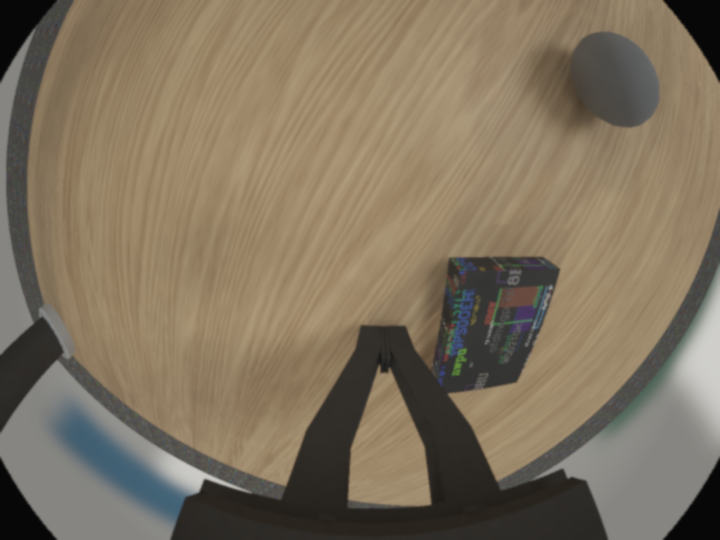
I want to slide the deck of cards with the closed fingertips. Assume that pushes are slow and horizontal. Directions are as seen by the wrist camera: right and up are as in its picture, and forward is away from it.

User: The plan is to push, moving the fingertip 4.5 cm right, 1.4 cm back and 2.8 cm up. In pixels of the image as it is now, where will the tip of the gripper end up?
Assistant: [475, 280]

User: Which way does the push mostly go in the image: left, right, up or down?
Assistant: right

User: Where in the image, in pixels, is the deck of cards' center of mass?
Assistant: [491, 331]

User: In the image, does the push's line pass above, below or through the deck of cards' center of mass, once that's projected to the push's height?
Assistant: Above it

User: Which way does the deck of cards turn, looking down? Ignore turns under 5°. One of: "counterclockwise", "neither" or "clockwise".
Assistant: clockwise
